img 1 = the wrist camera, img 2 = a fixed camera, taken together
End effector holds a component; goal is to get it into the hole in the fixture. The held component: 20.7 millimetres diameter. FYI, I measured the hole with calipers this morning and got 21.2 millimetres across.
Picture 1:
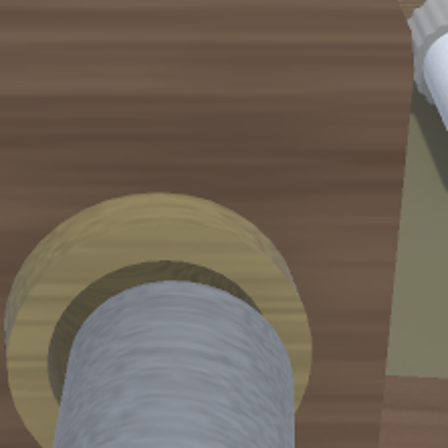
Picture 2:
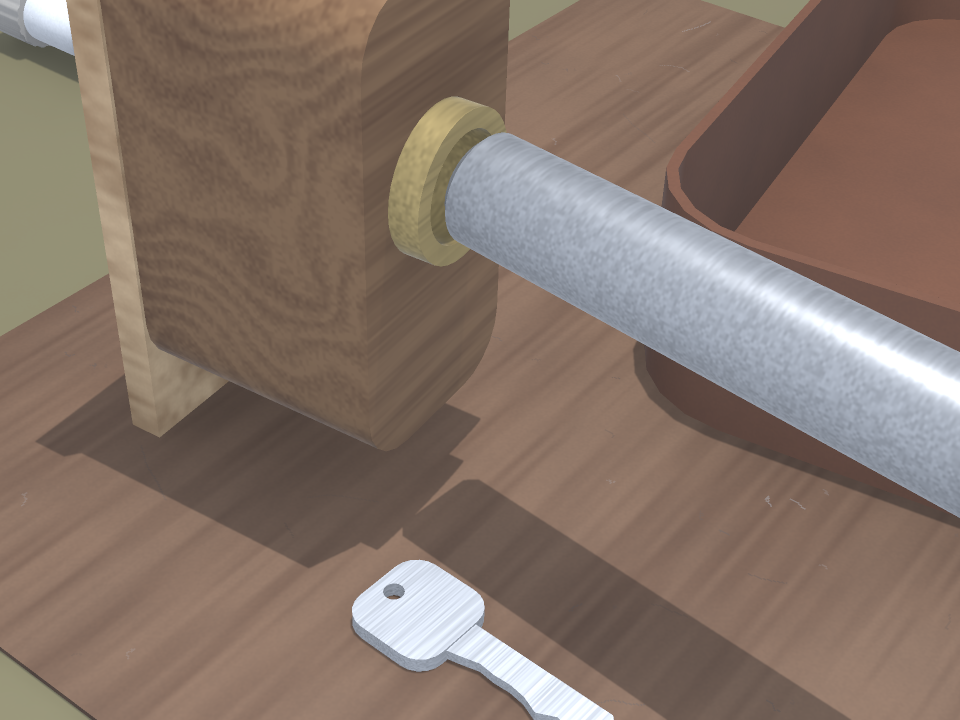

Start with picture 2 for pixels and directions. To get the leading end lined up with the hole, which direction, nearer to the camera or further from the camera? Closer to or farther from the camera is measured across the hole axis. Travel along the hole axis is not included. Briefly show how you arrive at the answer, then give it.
Picture 2: leading end at (477, 184), hole at (464, 187)
Picture 1: leading end at (180, 367), hole at (159, 360)
Let g be the gap along the axis, d the offset away from picture 2's camera, and s the offset downward in picture 2
s ≈ -1.2 mm
In picture 2 it looks 2.0 mm out along the axis: 0.89 g + 0.45 d = 2.0
In picture 1 it looks 1.7 mm across the axis (right is positive): 0.65 d - 0.76 s = 1.7
Solving: g = 1.6 mm, d = 1.2 mm
=> Nearer
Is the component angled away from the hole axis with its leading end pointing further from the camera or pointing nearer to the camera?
Further
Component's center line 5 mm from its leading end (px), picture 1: (178, 398)
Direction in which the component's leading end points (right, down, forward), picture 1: [0.16, -0.30, 0.94]
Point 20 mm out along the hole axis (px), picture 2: (564, 223)
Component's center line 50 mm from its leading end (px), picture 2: (714, 307)
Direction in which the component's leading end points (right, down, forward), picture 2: [-0.74, -0.44, 0.51]
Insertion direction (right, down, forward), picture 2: [-0.85, -0.35, 0.40]
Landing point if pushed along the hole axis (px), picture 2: (469, 181)
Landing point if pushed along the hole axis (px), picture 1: (178, 358)
